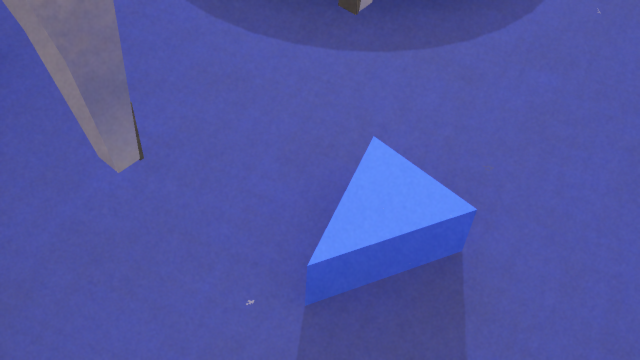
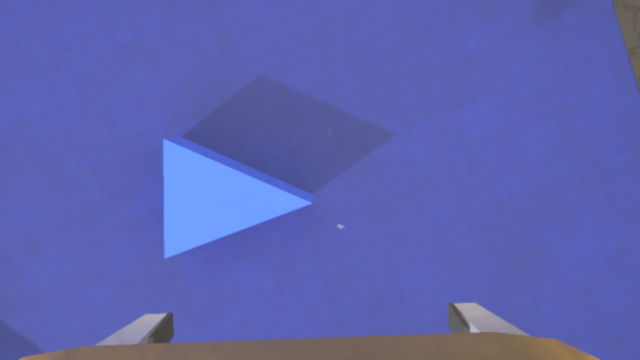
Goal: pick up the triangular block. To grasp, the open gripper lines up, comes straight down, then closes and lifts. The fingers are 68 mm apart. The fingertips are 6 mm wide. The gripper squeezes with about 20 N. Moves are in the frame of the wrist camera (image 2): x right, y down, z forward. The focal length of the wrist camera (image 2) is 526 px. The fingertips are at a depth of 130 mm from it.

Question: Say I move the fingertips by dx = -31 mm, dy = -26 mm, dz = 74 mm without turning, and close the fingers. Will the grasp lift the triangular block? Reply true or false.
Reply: true

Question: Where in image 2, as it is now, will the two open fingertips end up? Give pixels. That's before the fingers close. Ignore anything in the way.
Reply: [146, 203] and [321, 197]

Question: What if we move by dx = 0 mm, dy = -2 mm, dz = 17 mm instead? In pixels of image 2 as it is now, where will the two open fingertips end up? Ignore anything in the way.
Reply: [190, 301] and [433, 293]

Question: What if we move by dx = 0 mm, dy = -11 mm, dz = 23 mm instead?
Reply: [195, 263] and [428, 255]
